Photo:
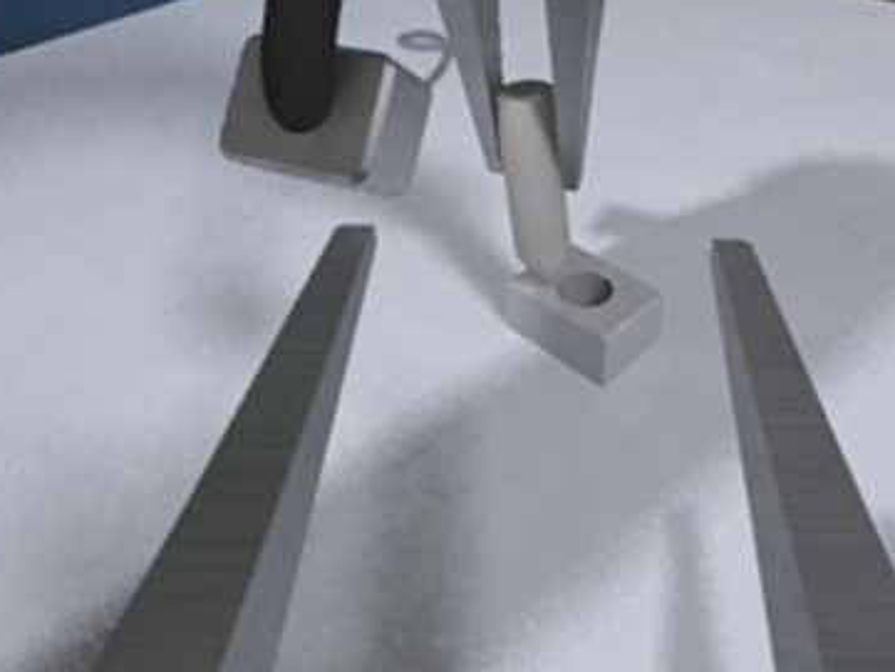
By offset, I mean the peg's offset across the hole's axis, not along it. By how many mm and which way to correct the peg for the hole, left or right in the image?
16.4 mm right
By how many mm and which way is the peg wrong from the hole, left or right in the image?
16.4 mm left
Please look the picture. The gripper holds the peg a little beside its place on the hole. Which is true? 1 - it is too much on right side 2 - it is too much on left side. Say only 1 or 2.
2
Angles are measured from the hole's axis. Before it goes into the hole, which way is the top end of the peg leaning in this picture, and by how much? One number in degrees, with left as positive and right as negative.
6°
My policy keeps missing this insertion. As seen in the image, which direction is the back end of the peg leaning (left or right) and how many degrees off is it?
Left, 6 degrees
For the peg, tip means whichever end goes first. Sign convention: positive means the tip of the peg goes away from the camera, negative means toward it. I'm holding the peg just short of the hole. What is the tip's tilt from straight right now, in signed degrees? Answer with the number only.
-3
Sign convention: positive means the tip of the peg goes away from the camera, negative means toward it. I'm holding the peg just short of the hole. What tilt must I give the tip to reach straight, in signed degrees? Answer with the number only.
3
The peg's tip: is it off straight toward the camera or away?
Toward, by 3°.
